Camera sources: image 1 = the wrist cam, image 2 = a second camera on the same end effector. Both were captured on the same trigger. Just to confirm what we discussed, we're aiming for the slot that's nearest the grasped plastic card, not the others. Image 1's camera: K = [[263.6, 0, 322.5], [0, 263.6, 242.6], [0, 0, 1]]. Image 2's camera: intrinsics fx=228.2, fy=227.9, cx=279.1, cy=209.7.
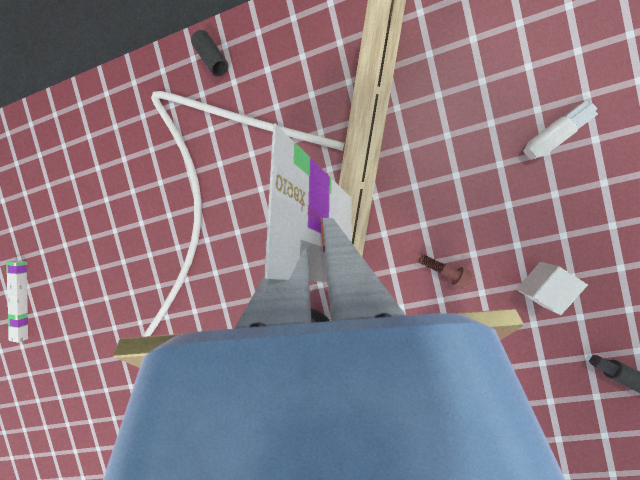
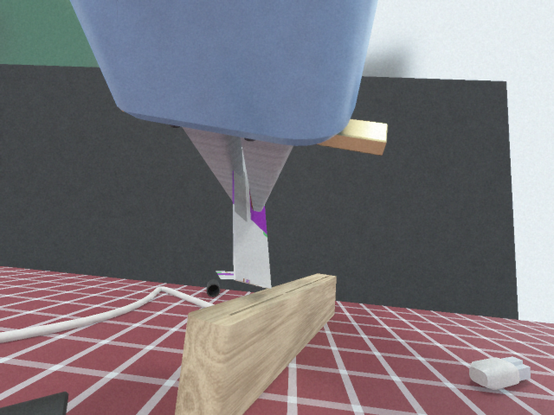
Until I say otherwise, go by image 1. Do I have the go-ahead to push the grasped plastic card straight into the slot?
No. Tilt the grasped plastic card's back end 14.9 degrees to the right and 13.0 degrees toward the bottom of the picture, pivoting on its tip. Turn it 11.6 degrees clockwise, as seen from its back end. Move the grasped plastic card 1.9 mm to the right and 5.4 mm toward the top of the picture. Then push it straight in.
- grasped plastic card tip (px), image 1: (350, 239)
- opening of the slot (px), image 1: (354, 230)
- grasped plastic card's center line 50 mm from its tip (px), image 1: (316, 221)
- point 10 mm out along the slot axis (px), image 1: (353, 231)
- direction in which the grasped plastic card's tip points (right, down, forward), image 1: [0.41, 0.15, 0.90]
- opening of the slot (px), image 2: (261, 302)
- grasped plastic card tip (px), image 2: (256, 285)
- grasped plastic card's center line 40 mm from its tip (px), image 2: (252, 216)
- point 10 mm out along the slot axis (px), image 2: (263, 283)
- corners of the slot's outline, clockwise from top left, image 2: (229, 314), (281, 294), (283, 294), (232, 315)
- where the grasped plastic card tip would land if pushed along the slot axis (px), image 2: (254, 304)
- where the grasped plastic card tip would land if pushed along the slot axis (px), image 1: (351, 238)
